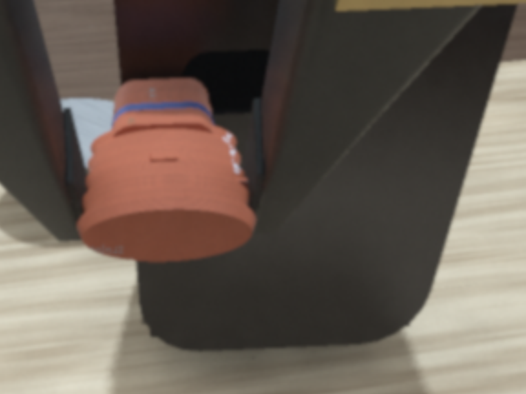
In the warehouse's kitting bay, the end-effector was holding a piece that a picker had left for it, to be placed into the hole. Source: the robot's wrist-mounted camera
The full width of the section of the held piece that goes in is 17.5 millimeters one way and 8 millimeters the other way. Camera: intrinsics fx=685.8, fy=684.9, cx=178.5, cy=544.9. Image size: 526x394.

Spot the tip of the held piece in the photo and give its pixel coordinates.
(161, 103)
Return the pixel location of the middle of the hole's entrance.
(233, 83)
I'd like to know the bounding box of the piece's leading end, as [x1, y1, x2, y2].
[117, 78, 205, 127]
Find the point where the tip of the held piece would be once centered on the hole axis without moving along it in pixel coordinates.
(234, 88)
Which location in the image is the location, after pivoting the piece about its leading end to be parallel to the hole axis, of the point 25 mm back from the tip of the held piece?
(164, 167)
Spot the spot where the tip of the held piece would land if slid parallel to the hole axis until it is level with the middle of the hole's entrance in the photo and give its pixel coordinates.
(161, 97)
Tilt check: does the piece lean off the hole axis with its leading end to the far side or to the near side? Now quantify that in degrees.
Far side, 6°
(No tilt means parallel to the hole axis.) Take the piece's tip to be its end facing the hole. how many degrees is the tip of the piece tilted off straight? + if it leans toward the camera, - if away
-6°
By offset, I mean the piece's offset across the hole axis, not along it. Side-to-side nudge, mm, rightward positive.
13.6 mm
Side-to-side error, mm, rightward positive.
-13.6 mm
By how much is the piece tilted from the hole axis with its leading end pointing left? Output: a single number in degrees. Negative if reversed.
1
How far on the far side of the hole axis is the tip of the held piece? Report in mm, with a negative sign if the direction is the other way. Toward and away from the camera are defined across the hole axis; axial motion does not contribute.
0.2
